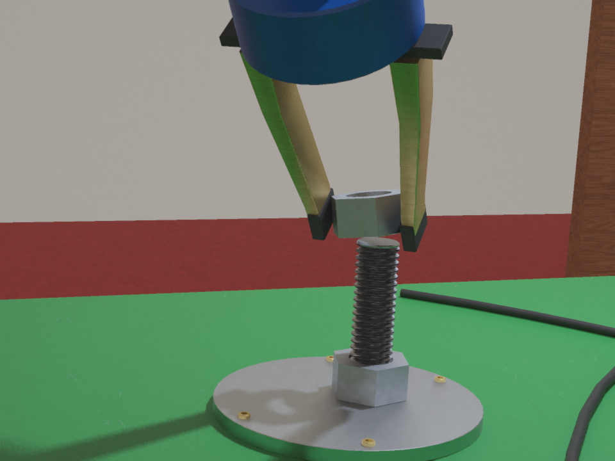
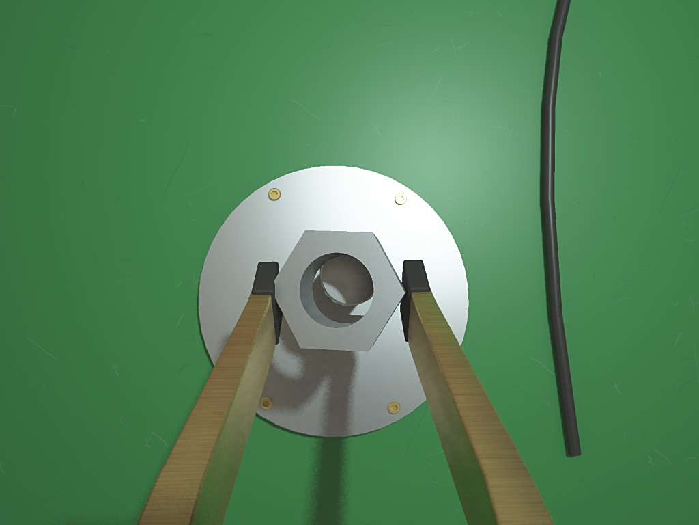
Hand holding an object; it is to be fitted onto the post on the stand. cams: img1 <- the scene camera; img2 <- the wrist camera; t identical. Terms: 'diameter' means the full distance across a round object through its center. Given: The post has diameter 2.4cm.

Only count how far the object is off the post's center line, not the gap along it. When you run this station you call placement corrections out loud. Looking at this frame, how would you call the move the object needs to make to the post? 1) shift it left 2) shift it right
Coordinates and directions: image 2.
2
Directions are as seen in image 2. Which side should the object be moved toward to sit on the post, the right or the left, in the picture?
right
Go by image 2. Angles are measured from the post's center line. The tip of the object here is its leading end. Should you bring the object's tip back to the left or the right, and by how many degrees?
The left, 9°
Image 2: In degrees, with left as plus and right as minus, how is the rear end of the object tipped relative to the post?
+9°
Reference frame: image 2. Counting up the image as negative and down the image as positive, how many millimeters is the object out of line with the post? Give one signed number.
+5 mm
